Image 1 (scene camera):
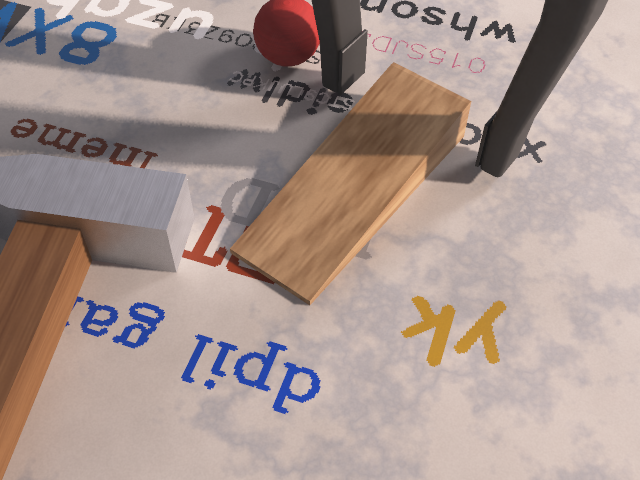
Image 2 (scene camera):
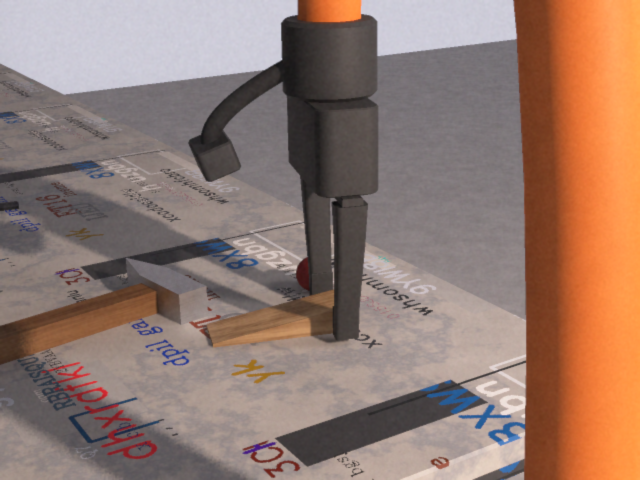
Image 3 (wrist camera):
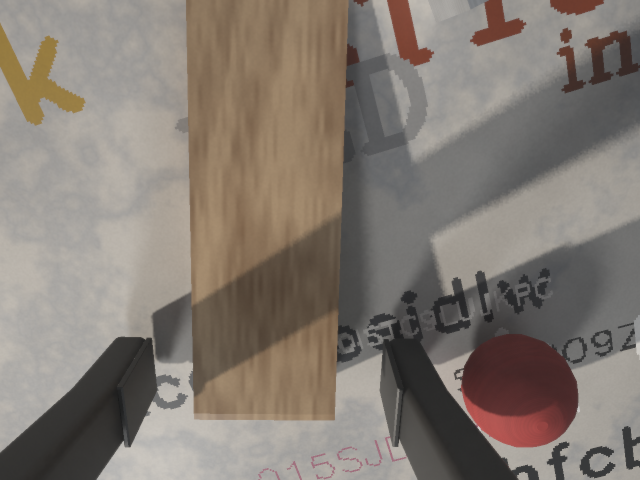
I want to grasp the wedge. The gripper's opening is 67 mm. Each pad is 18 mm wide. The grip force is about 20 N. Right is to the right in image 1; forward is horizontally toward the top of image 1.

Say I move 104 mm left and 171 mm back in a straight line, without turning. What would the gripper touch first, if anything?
The hammer
